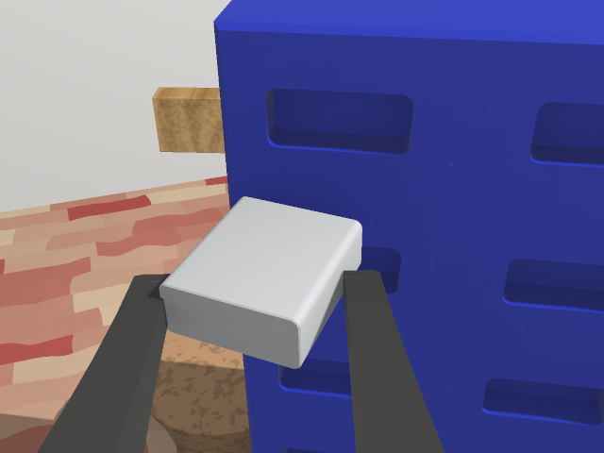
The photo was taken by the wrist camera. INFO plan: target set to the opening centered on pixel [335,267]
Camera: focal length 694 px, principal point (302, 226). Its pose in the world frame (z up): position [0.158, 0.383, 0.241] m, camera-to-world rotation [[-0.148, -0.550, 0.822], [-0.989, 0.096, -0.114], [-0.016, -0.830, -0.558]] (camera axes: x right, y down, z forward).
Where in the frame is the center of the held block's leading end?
(299, 230)
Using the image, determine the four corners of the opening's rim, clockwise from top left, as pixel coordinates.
(271, 238), (402, 249), (398, 295), (274, 283)
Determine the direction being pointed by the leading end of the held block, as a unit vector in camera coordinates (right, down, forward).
[0.39, -0.53, 0.75]
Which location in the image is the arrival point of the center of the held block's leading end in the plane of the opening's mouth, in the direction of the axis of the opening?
(303, 217)
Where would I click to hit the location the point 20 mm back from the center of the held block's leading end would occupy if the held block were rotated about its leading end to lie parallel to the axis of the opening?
(275, 315)
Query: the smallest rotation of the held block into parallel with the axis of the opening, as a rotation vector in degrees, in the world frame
[0, 1, 14]
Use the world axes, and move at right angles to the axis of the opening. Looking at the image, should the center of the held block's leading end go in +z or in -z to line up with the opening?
-z
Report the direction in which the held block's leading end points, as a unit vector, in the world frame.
[0.85, -0.52, 0.01]
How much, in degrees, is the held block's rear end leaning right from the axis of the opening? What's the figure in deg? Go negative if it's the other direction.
-13
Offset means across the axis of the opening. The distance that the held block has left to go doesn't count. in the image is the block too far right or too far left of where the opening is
too far left
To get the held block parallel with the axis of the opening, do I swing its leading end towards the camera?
No
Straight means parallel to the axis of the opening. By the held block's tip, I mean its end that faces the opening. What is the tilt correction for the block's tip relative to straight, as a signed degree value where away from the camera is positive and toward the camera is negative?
+3°
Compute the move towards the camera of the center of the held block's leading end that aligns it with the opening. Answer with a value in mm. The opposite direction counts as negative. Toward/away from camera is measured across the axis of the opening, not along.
-8.1
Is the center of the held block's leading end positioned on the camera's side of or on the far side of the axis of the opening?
Camera's side
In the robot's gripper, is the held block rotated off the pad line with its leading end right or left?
Right
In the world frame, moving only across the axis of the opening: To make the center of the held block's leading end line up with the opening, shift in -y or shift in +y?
-y
